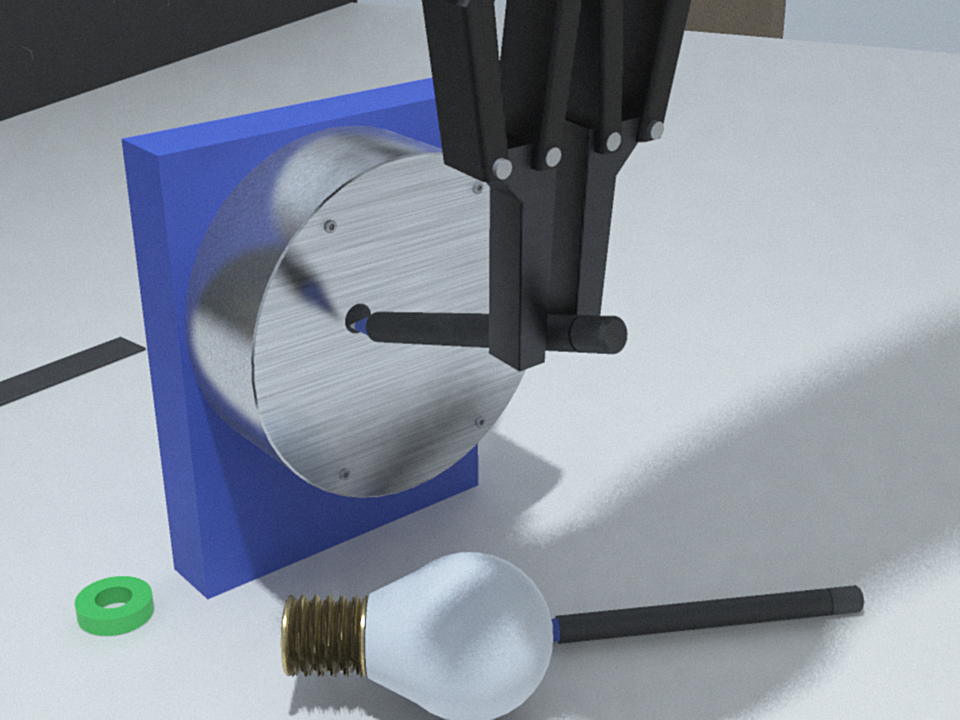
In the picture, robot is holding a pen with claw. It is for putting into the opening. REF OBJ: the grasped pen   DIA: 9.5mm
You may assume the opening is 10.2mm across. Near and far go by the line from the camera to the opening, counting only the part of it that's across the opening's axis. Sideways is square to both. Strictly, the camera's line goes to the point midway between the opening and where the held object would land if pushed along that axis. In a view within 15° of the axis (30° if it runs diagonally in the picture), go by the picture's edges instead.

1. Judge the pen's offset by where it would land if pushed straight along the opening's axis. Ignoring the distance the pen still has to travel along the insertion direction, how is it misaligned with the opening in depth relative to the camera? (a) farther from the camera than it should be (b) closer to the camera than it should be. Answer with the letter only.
b

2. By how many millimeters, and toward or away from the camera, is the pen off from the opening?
3.8 mm toward the camera.

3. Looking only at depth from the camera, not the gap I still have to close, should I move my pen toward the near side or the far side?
Toward the far side.

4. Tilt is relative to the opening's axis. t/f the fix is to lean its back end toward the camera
false

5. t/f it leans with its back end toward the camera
true

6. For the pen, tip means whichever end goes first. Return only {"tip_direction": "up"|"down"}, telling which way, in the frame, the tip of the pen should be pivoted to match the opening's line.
{"tip_direction": "up"}

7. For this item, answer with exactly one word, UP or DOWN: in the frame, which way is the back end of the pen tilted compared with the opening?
UP

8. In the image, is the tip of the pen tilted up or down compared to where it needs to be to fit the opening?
down

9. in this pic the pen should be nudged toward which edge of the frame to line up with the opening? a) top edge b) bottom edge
a
